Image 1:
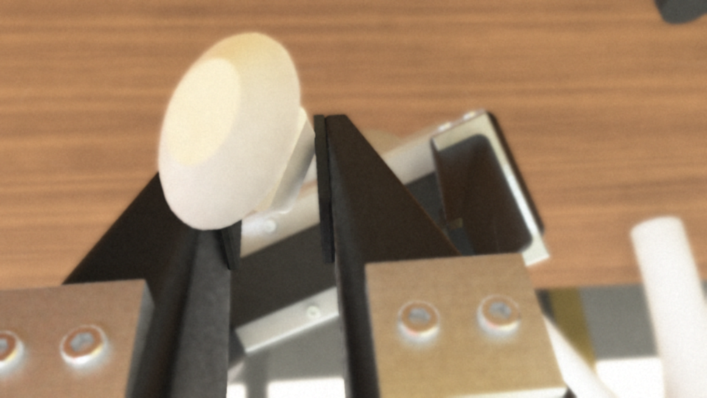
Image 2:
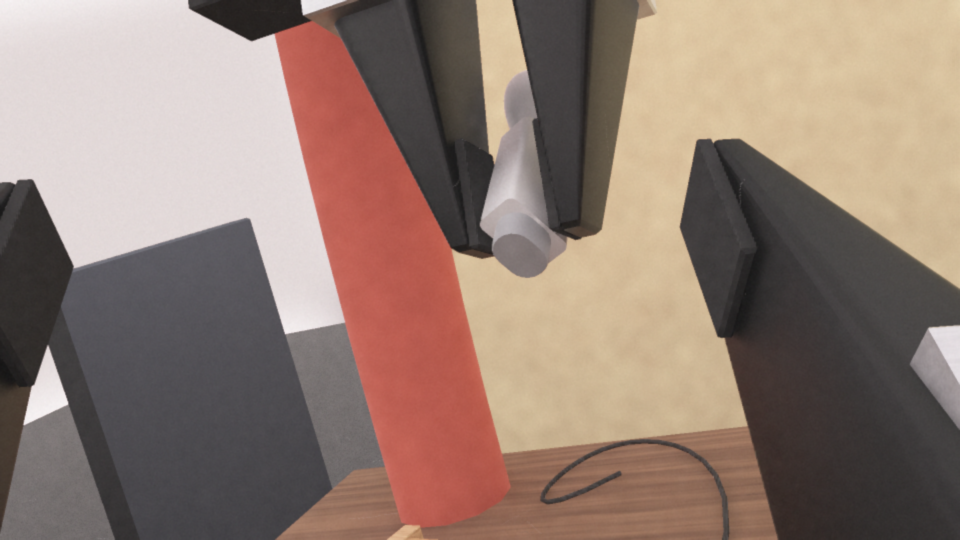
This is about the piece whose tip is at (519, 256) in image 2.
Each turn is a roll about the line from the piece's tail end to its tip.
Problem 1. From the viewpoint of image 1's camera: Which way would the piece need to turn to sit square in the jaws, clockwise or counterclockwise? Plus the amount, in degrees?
26° counterclockwise
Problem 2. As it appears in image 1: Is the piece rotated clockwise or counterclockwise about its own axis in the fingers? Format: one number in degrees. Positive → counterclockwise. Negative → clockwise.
-26
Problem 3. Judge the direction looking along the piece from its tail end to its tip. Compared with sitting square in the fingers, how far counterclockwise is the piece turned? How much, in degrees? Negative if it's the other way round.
-26
